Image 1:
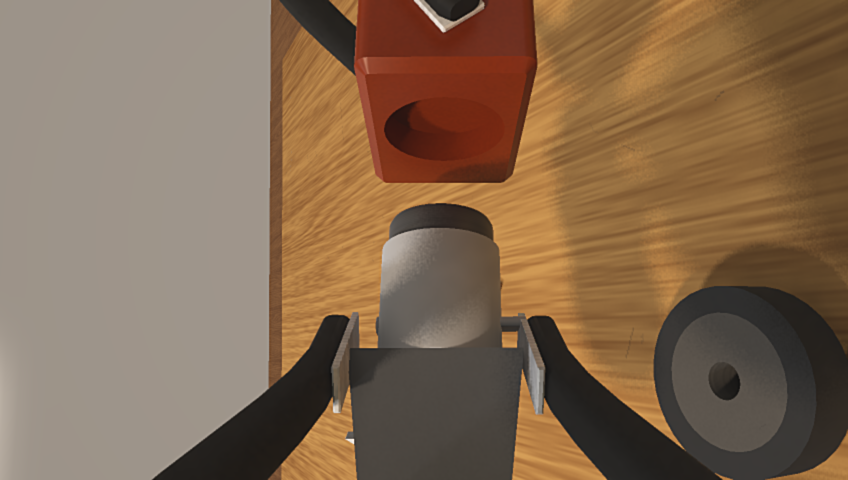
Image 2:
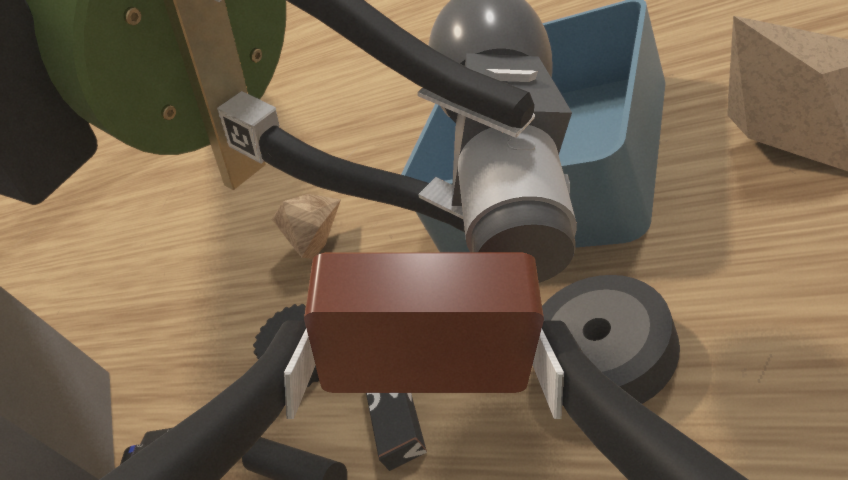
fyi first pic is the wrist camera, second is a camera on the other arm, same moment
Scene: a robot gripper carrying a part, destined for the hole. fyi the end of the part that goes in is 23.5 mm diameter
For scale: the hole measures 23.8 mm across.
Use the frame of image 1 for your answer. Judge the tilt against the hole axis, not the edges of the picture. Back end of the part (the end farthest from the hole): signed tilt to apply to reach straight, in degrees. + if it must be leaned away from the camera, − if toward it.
2°
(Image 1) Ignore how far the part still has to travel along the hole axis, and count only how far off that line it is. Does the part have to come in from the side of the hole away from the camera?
Yes
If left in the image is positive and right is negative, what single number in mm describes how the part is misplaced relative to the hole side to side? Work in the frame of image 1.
+1 mm
